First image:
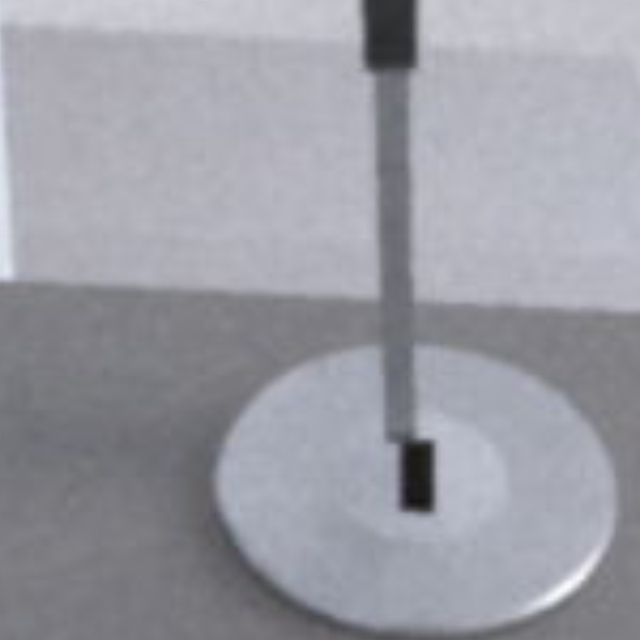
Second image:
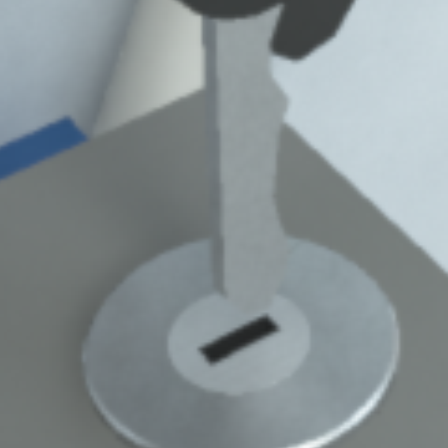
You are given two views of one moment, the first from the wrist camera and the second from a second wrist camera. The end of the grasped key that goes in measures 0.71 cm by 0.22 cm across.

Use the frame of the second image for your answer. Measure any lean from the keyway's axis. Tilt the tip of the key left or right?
Right
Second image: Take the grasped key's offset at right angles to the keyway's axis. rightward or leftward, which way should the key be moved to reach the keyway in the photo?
leftward
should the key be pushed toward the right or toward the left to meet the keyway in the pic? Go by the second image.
toward the left
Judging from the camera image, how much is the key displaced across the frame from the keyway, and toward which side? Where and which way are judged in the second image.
1.6 mm toward the right
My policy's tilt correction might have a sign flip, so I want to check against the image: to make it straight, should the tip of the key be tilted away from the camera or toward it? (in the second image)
The tip should be tilted away from the camera.
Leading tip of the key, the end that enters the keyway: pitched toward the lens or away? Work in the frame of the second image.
Toward the lens
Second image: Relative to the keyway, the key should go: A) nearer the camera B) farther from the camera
A
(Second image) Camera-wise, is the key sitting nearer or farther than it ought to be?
farther
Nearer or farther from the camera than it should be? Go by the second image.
farther
